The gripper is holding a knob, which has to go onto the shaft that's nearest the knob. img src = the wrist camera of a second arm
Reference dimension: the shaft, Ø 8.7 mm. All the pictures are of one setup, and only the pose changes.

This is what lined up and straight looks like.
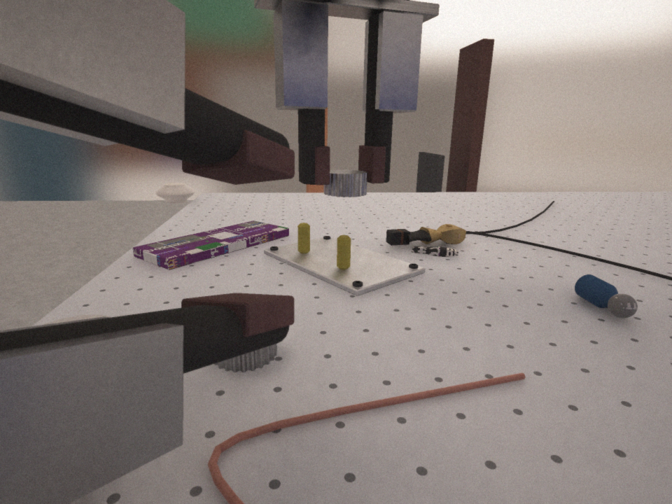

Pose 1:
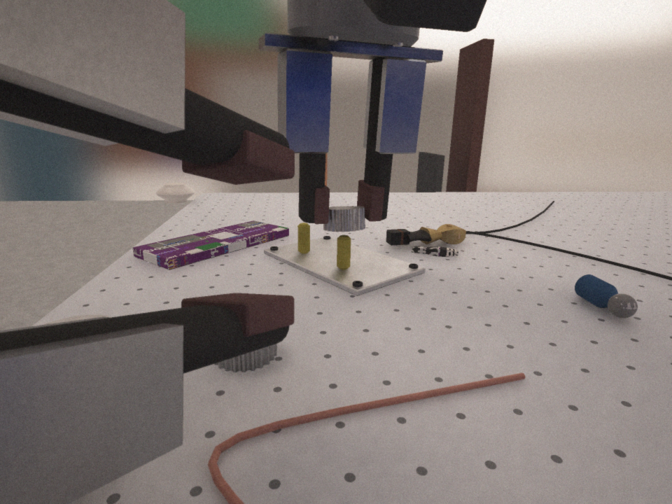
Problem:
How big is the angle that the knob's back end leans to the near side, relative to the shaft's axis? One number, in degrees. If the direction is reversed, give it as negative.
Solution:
-6
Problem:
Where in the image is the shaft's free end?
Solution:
(344, 236)
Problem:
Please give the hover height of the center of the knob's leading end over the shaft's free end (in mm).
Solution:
5

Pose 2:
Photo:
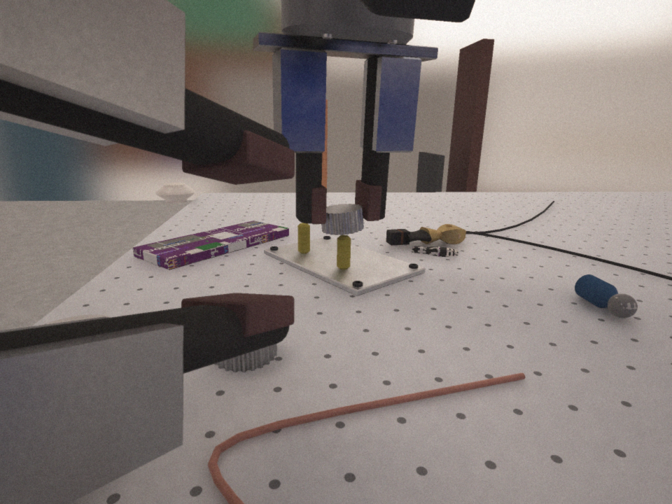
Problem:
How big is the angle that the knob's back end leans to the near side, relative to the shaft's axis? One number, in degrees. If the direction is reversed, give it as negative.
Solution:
+2
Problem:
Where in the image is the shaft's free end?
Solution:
(344, 236)
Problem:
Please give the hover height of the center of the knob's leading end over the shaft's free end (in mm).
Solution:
5

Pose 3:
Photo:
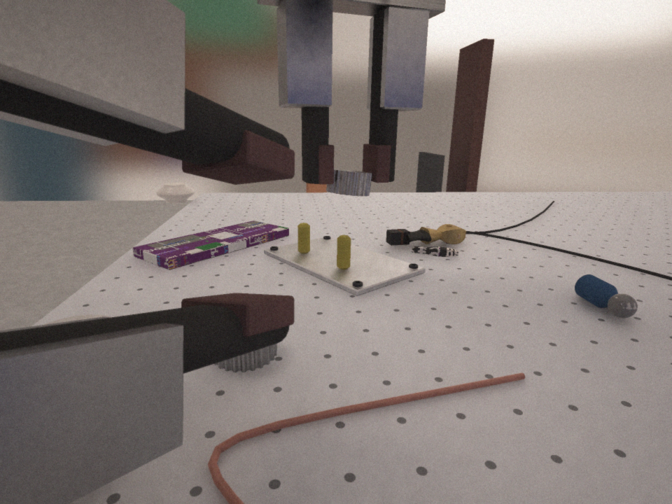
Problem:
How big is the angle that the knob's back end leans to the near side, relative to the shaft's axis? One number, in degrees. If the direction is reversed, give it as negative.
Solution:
-3
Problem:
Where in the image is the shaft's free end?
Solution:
(344, 236)
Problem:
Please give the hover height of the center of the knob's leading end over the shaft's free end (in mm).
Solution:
28
